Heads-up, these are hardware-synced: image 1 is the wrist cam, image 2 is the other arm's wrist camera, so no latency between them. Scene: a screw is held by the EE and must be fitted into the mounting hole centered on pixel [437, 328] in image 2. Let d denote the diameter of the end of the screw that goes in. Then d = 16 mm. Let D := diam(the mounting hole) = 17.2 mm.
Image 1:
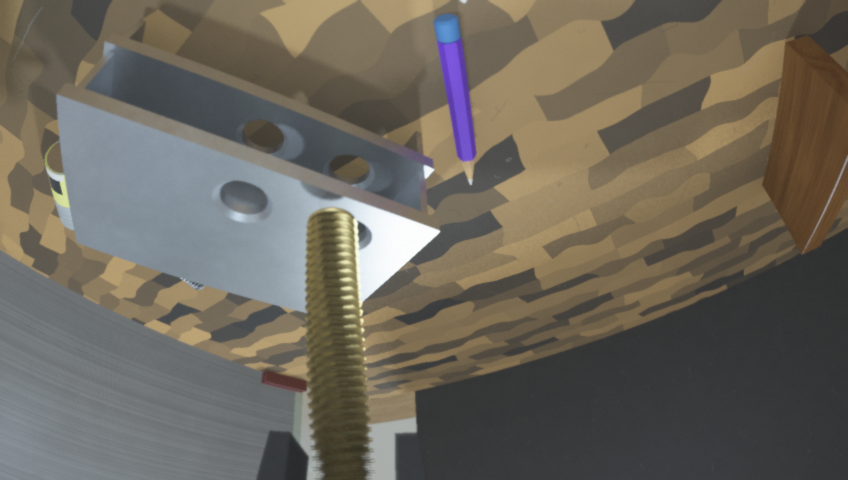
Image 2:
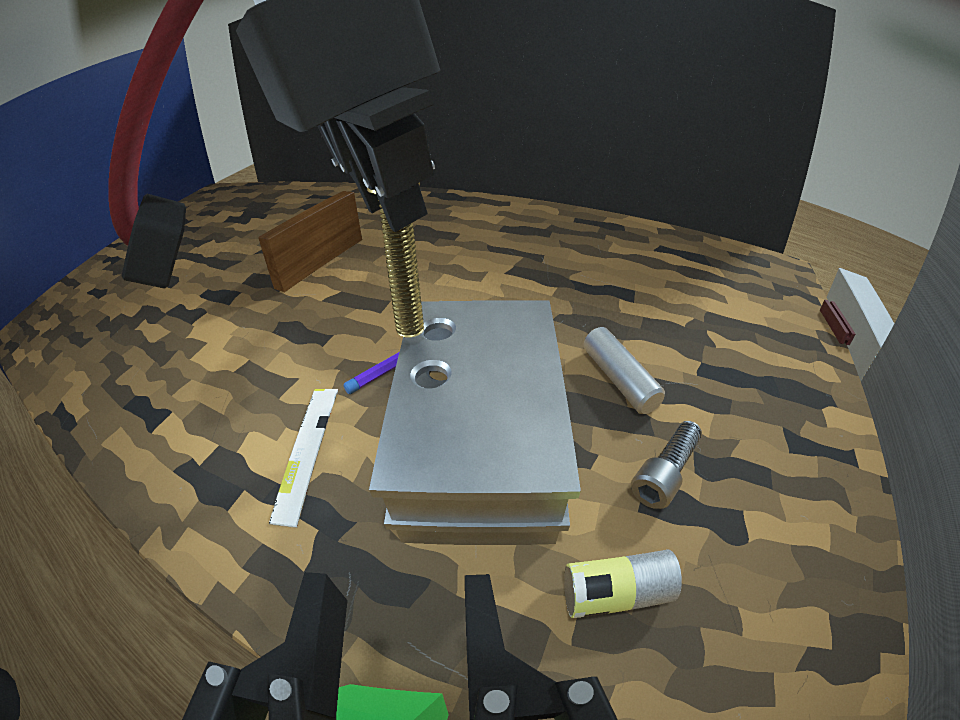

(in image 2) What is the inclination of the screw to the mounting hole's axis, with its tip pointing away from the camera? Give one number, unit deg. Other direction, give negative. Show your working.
If it were straight, the screw would be seen about 53° from end-on
It's seen about 59° from end-on
Its tail end leans 59 - 53 = 6° away from the camera, so its tip points toward the camera
Final answer: -6
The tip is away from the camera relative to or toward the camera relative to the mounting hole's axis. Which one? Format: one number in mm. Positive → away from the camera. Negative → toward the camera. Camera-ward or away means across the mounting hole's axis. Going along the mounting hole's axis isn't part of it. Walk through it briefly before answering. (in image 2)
Image 2: tip at [410, 330], mounting hole at [437, 328]
Image 1: tip at [331, 221], mounting hole at [342, 236]
Let g be the gap along the axis, d the offset away from image 2's camera, and s the offset to the right in image 2
s ≈ -15.4 mm
In image 2 it looks 0.8 mm out along the axis: 0.8 g + 0.6 d + 0.02 s = 0.8
In image 1 it looks -3.9 mm across the axis (right is positive): 0.98 d - 0.18 s = -3.9
Solving: g = 6.5 mm, d = -6.8 mm
Final answer: -6.8
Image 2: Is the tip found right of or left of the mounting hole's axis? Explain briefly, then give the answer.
Tip at [410, 330], mounting hole at [437, 328]
Gap along the axis ≈ 6.6 mm
Pushed straight in, it lands at [411, 339]
Its miss has a component of 27.1 px left
Scale that way ≈ 1.76 px/mm
Offset = 27.1 / 1.76 = 15.4 mm
Final answer: left
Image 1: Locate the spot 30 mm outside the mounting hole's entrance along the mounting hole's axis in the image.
[337, 313]
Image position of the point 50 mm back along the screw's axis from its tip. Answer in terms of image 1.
[337, 381]
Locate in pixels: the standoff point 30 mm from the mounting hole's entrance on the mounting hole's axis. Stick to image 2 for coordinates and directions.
[433, 284]
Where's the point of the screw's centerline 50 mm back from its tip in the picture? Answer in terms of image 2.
[399, 245]
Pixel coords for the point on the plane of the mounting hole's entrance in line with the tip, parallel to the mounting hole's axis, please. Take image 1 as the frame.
[333, 205]
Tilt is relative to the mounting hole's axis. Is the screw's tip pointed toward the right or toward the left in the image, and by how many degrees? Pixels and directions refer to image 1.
Toward the left, 5°
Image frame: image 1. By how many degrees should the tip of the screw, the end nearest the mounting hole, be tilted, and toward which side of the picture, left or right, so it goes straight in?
5° to the right
